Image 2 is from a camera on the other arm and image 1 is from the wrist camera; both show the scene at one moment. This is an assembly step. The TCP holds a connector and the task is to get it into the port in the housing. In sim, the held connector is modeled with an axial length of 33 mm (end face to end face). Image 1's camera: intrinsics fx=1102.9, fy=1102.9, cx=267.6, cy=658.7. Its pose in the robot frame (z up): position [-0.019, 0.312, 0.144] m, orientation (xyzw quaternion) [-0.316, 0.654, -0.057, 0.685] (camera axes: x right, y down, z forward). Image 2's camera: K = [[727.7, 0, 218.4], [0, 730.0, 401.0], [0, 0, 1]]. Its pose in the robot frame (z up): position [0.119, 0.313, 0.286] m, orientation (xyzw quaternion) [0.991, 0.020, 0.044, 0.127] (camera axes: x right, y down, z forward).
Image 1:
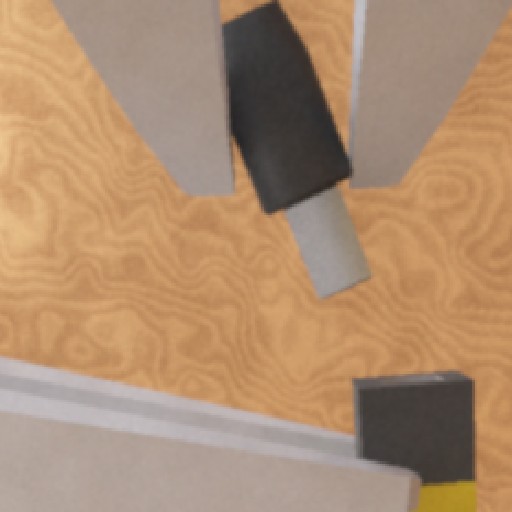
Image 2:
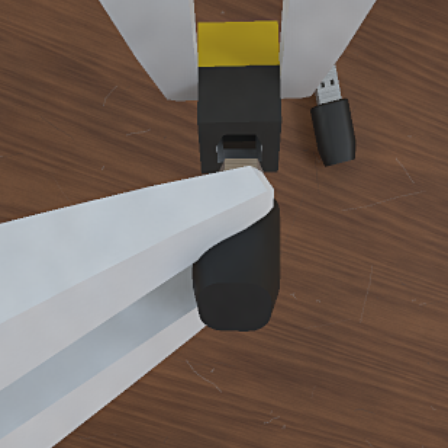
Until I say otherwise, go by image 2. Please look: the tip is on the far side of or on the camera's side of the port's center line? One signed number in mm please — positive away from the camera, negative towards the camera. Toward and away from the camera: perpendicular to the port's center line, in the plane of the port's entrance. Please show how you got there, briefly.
Image 2: tip at (241, 176), port at (239, 148)
Image 1: tip at (344, 287), port at (409, 379)
Let g be the gap along the axis, d the offset away from image 2's camera, and s the offset to the right in image 2
s ≈ 0.2 mm
In image 2 it looks 4.5 mm out along the axis: 0.78 g + 0.62 d = 4.5
In image 1 it looks -8.0 mm across the axis (right is positive): 0.99 d - 0.11 s = -8.0
Solving: g = 12.2 mm, d = -8.1 mm
Answer: -8.1
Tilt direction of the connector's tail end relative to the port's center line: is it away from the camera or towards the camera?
Towards
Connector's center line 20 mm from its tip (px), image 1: (284, 133)
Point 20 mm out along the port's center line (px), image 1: (404, 219)
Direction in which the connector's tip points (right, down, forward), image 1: [0.40, 0.85, 0.33]
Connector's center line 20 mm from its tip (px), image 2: (237, 249)
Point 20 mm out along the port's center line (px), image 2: (240, 238)
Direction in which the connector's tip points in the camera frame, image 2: [0.05, -0.78, 0.62]
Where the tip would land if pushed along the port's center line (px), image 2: (240, 119)
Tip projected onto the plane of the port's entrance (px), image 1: (349, 383)
